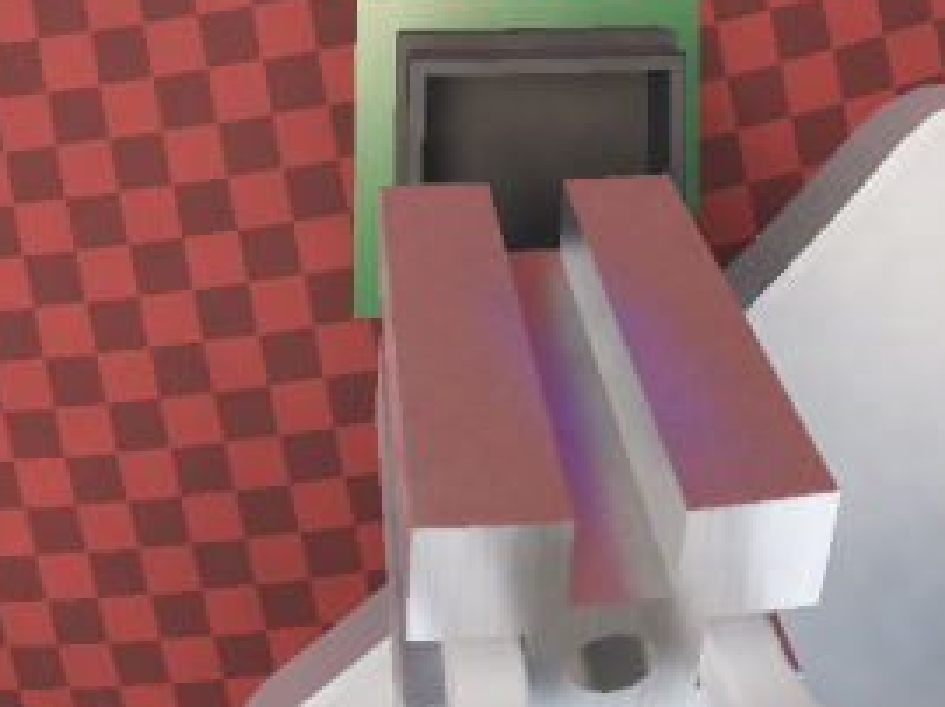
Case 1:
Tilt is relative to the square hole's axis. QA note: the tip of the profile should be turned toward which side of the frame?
Right
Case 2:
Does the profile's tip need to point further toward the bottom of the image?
Yes
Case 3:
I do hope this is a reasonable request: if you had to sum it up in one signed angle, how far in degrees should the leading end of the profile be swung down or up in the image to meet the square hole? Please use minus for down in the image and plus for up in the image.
-17°
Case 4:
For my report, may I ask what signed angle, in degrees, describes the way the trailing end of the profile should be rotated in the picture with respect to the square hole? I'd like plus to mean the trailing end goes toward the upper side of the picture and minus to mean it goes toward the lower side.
+17°
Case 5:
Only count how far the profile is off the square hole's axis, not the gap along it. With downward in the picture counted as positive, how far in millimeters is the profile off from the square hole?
+8.0 mm
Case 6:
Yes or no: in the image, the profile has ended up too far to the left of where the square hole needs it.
Yes
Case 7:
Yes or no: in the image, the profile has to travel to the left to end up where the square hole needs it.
No
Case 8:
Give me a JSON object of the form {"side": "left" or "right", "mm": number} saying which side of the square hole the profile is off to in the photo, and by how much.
{"side": "left", "mm": 4.7}
